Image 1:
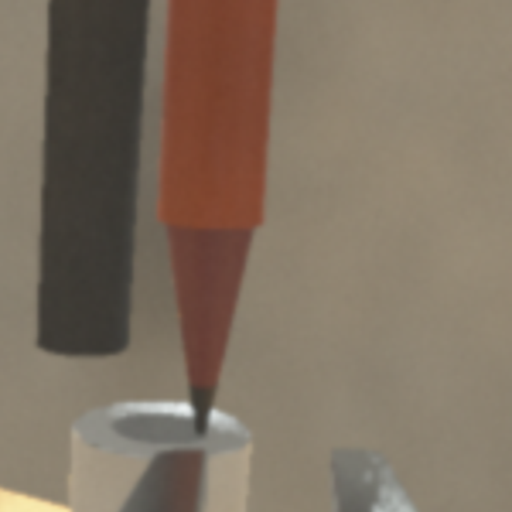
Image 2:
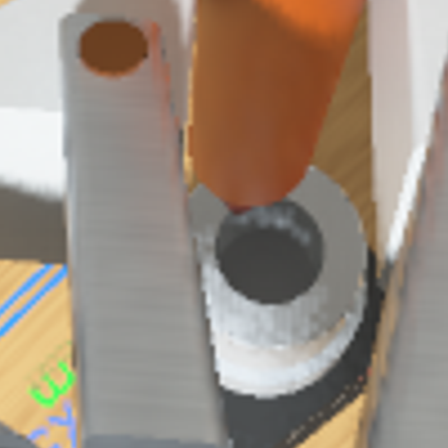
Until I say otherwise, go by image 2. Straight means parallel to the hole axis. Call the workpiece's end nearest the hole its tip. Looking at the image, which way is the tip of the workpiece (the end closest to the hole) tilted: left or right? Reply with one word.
left

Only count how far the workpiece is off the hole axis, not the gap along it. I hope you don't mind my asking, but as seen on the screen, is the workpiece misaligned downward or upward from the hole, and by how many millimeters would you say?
Upward, 5.2 mm

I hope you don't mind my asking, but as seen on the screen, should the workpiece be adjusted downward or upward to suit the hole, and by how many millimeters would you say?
Downward, 5.2 mm

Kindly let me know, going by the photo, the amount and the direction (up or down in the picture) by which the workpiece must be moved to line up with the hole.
Down, 5.2 mm

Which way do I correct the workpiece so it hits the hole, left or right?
right

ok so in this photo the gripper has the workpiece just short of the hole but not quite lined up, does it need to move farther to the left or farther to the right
farther to the right

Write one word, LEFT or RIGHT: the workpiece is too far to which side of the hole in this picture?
LEFT
